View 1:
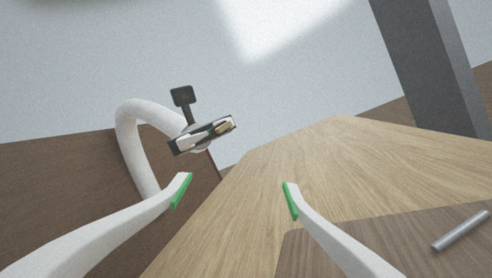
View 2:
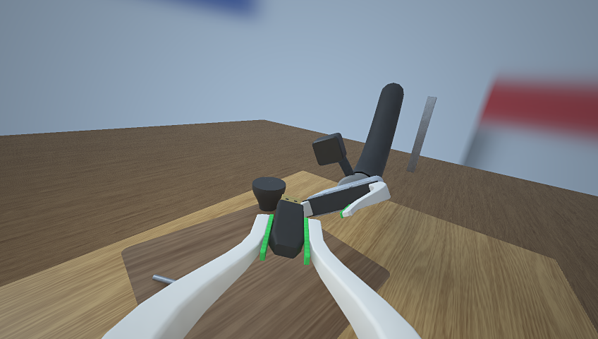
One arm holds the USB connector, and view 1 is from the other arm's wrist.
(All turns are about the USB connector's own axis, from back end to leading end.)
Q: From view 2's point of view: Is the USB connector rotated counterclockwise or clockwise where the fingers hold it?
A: clockwise
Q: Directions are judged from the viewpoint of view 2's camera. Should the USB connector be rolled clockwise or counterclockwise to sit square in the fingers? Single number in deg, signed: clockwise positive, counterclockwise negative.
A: -9
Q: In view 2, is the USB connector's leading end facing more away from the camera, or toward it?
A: away
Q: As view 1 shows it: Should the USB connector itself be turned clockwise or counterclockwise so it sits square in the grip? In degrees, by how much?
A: clockwise, 9°
